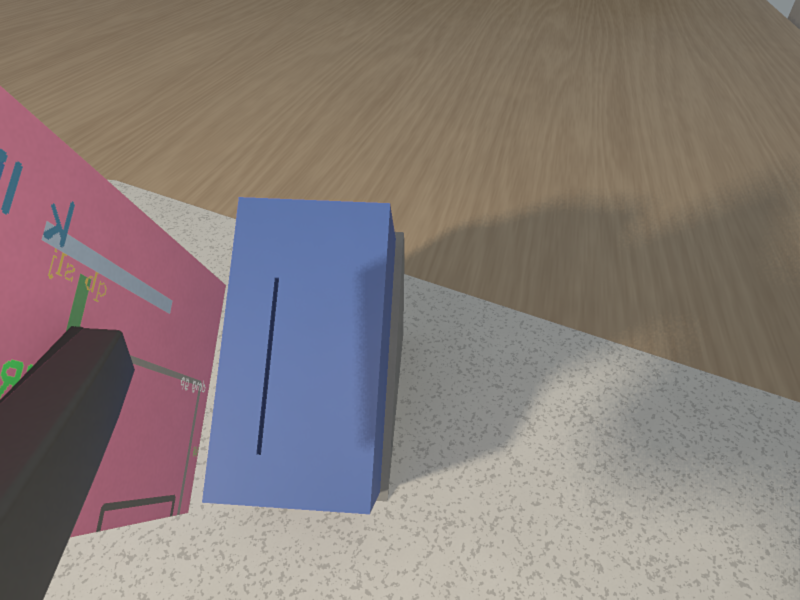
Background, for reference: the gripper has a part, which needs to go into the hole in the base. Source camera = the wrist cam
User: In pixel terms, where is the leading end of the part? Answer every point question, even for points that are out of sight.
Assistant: (206, 392)
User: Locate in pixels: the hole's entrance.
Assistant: (268, 363)
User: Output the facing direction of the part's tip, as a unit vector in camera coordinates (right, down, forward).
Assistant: [0.05, 0.29, 0.96]
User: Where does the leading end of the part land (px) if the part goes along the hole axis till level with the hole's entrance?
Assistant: (253, 394)
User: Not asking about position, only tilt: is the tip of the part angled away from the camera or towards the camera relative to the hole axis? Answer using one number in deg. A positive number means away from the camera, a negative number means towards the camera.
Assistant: -1
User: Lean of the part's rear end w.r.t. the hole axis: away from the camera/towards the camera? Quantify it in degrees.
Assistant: Away, 1 degree
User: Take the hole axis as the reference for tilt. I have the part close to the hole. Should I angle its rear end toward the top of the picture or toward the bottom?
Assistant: Bottom
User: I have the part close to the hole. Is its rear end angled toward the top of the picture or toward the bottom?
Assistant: Top
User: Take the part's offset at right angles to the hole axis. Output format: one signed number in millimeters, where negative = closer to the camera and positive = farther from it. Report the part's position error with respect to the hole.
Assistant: 3
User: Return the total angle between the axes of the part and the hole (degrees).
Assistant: 6 degrees
